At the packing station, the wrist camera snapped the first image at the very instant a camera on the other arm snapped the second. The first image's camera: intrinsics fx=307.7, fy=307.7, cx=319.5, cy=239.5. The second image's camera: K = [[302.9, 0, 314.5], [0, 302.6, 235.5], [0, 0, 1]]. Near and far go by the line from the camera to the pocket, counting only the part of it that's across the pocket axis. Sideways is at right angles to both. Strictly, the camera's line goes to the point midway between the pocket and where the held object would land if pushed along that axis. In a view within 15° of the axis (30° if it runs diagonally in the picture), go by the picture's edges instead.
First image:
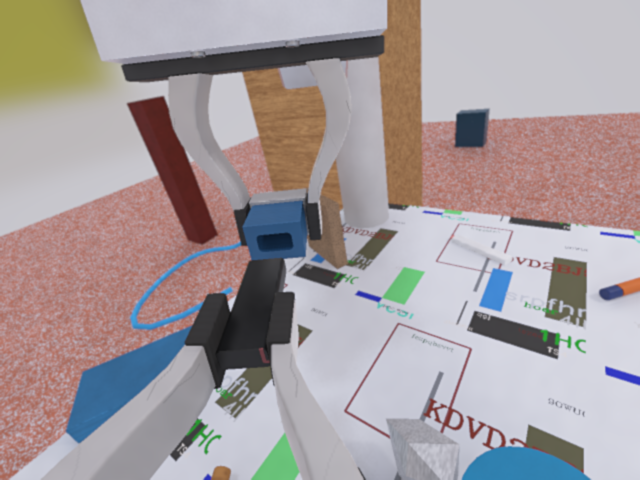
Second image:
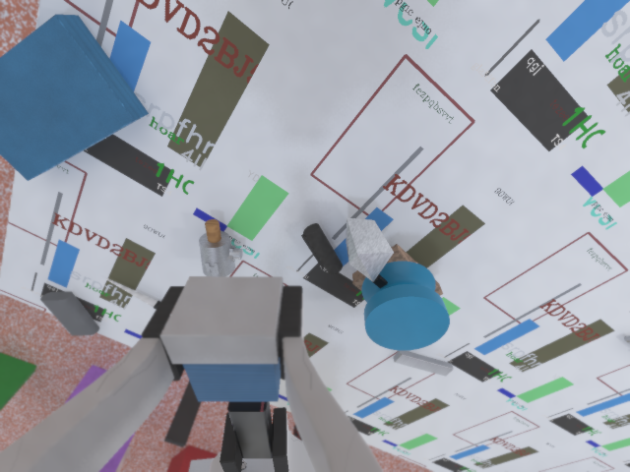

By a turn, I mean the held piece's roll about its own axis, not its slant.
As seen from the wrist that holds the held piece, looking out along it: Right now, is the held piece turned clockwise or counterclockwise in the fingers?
Counterclockwise
